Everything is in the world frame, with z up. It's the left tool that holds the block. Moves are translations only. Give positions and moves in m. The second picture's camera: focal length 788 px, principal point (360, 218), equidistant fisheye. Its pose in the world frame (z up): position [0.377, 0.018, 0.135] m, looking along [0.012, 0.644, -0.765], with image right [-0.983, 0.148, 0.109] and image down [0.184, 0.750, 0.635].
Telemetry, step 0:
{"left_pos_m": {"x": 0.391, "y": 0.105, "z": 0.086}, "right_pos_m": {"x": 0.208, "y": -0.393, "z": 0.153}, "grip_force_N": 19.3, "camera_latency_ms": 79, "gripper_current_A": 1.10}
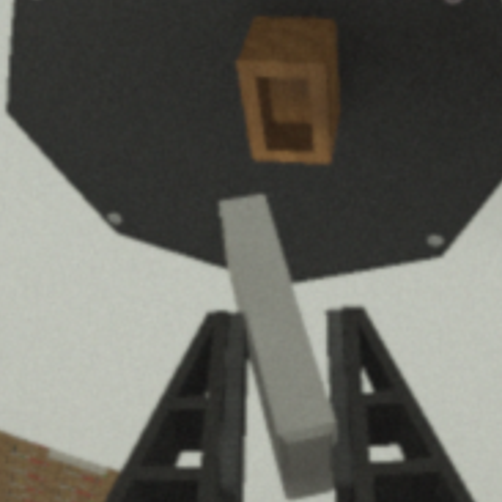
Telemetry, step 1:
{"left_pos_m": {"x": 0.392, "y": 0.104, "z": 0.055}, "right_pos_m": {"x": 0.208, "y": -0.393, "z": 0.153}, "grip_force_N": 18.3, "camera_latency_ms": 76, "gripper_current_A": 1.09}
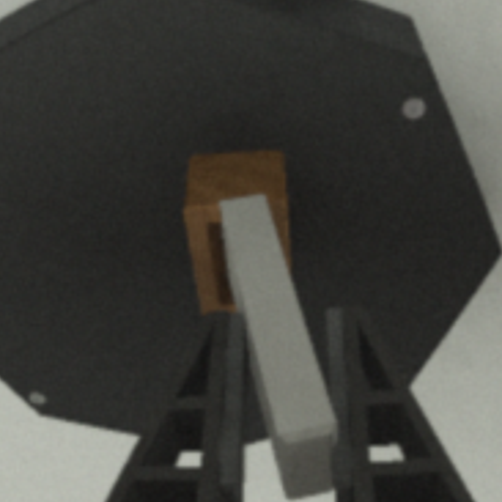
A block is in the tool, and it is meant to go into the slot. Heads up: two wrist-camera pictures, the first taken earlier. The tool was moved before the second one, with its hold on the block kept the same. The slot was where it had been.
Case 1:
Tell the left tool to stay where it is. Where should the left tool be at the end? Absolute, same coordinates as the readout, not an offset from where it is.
{"x": 0.392, "y": 0.104, "z": 0.055}
